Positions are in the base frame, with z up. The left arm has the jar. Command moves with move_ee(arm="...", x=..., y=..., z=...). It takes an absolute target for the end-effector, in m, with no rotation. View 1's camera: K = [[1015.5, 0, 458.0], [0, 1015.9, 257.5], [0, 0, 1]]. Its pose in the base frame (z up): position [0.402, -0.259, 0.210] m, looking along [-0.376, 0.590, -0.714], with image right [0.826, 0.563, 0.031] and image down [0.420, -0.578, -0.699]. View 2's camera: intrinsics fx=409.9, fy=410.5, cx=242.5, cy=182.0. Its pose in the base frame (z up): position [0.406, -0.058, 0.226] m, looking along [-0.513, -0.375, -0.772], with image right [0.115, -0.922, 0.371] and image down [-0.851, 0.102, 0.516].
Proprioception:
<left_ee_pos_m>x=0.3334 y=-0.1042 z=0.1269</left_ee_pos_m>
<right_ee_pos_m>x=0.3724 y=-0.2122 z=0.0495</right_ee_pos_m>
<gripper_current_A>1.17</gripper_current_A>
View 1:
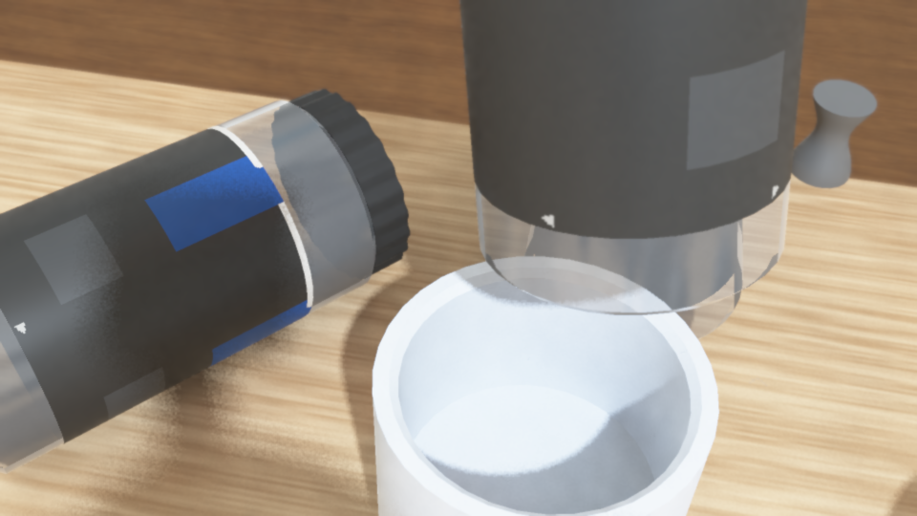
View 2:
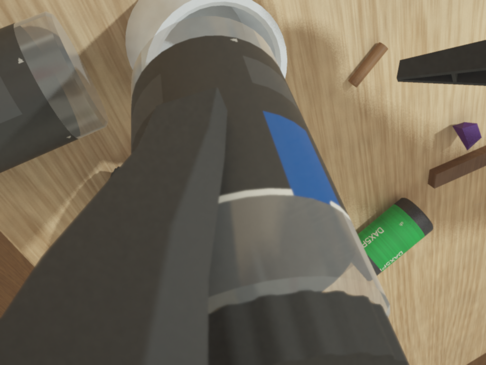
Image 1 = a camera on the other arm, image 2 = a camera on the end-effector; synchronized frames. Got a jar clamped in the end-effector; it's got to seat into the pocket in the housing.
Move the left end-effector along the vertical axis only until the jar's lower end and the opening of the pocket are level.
move_ee(arm="left", x=0.3334, y=-0.1042, z=0.0942)

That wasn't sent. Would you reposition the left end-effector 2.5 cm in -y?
move_ee(arm="left", x=0.3334, y=-0.1292, z=0.1269)
